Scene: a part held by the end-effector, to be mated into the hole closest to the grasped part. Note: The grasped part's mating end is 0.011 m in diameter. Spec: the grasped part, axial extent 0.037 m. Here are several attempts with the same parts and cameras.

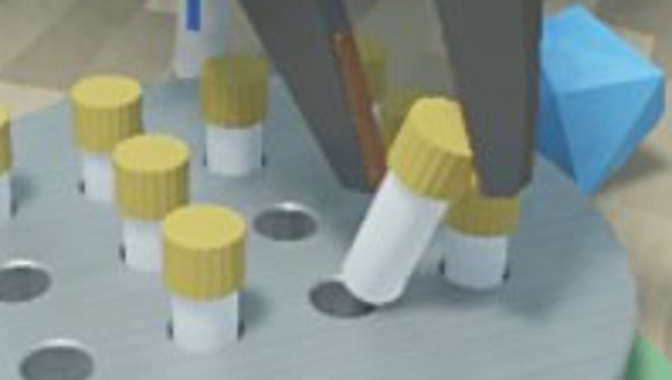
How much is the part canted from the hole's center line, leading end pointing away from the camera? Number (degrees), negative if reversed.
9

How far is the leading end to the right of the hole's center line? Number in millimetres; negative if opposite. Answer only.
4.3
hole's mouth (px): (344, 296)
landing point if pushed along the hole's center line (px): (368, 299)

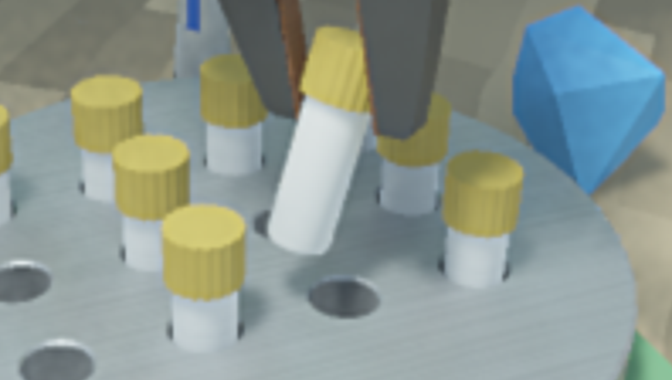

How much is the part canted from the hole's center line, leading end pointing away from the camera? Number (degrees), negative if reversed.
-11

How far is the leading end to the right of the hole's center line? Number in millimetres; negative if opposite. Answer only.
-8.7
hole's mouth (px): (344, 296)
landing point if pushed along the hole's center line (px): (295, 297)

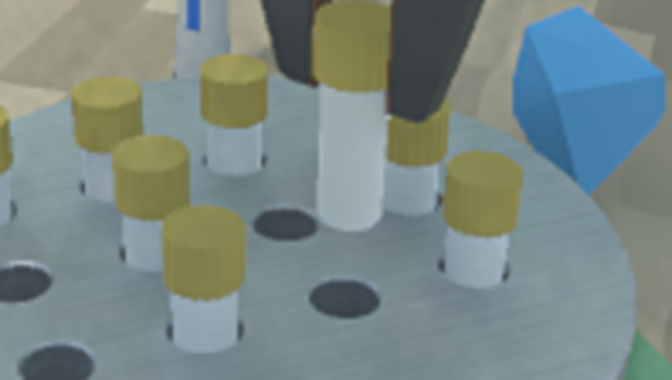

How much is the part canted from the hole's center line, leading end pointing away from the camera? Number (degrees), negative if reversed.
0

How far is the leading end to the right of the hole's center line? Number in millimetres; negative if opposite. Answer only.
0.0
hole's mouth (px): (344, 296)
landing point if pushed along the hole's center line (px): (344, 296)
